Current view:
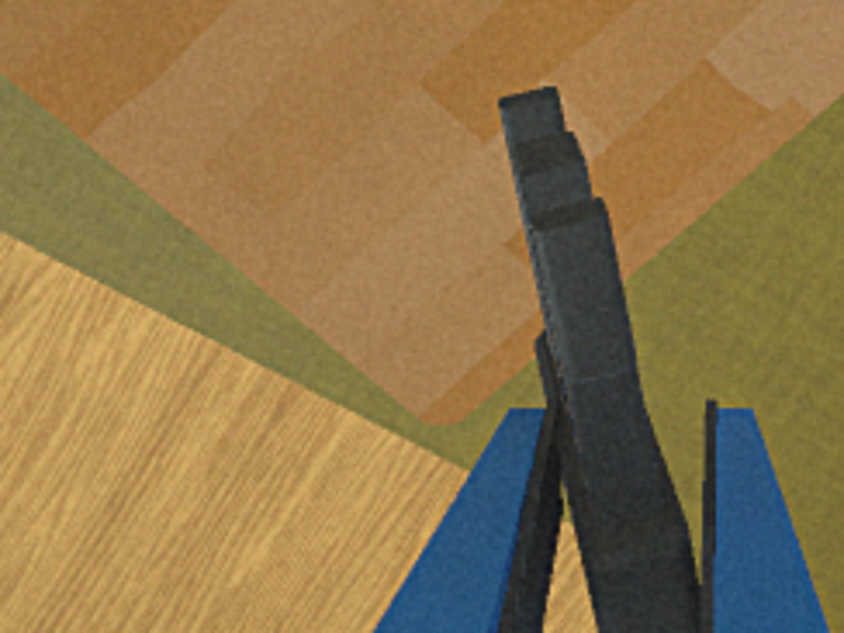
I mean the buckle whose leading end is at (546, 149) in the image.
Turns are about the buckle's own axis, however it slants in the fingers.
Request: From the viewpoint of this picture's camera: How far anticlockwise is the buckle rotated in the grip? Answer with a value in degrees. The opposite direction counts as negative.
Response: 15
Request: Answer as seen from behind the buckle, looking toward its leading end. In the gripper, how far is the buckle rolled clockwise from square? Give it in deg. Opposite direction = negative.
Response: 15
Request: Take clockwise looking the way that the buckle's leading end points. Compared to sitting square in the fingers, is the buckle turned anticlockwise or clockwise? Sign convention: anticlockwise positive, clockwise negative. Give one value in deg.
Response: -15
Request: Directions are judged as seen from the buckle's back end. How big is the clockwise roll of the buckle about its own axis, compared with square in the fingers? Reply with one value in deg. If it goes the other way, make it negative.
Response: 15
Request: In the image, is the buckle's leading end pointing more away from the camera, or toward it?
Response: Toward
